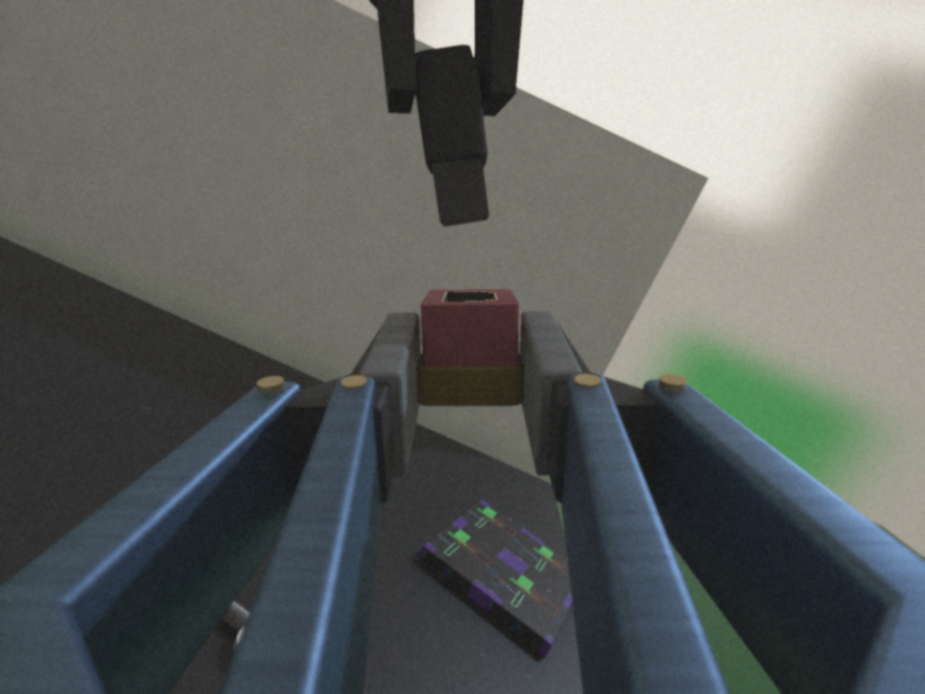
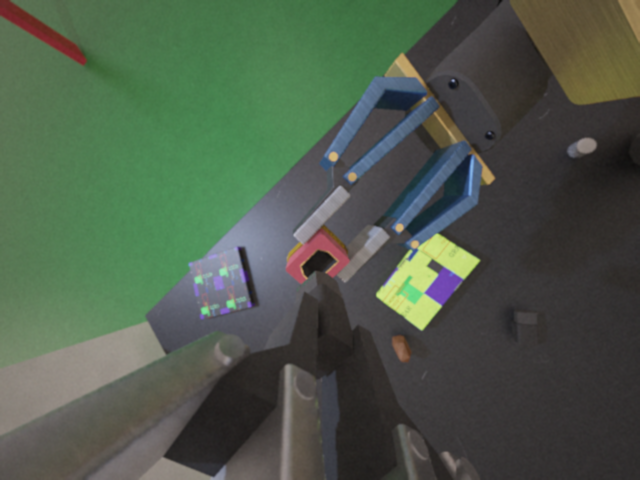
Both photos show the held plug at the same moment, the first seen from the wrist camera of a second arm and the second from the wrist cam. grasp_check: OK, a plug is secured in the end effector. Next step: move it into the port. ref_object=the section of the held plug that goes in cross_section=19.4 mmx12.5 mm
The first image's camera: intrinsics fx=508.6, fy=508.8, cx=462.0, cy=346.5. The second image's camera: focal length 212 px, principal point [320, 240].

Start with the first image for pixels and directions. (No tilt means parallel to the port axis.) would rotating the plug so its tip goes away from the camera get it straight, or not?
yes

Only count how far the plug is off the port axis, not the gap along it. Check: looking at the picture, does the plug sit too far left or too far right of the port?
Too far left

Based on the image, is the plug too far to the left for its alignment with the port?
Yes

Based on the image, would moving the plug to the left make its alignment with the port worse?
Yes

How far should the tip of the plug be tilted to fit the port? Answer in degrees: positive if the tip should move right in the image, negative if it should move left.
-7°

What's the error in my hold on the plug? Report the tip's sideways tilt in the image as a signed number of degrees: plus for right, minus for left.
7°

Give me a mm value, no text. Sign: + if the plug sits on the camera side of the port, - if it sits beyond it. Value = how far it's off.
-3.3

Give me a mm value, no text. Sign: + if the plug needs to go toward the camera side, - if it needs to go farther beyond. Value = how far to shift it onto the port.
3.3
